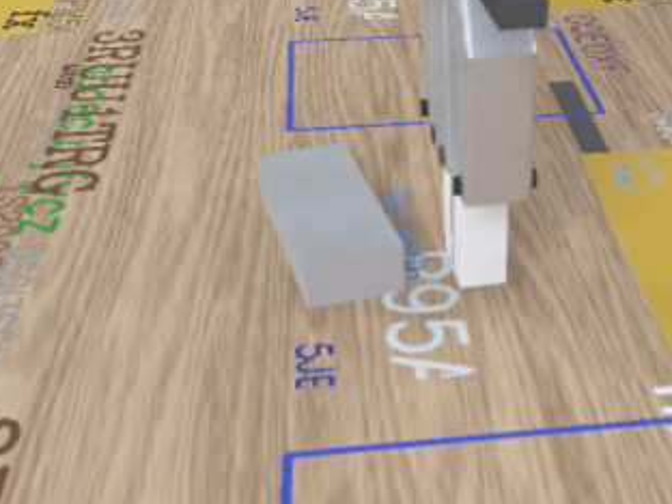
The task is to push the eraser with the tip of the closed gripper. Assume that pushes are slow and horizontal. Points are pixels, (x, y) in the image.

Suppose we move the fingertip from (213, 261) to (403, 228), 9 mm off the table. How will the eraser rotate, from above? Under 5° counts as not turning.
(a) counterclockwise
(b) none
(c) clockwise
a
